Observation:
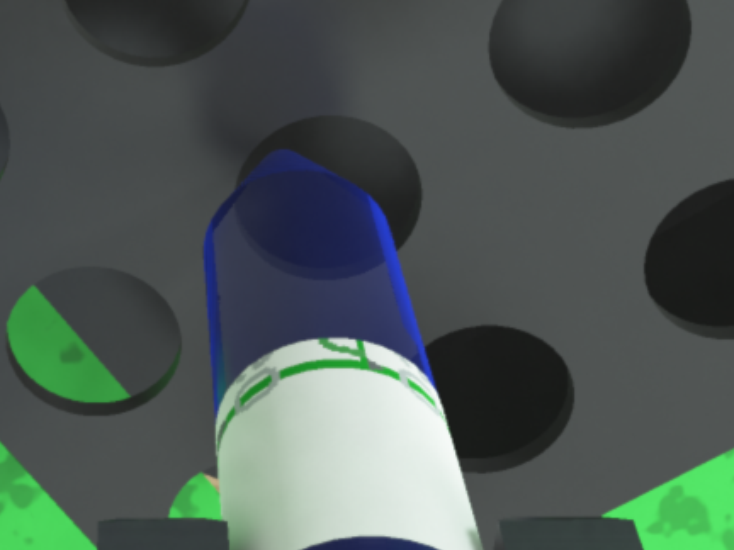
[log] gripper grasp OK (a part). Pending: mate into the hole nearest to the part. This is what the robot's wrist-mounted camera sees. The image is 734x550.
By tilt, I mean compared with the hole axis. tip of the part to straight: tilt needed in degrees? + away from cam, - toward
+3°
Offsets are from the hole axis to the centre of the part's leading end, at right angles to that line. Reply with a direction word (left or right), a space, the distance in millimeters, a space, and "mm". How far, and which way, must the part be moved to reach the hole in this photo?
right 5.4 mm
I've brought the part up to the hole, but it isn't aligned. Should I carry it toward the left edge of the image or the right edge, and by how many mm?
The right edge, 5.4 mm
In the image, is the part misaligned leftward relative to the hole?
Yes
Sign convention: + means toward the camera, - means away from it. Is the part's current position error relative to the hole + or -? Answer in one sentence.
The error is +.
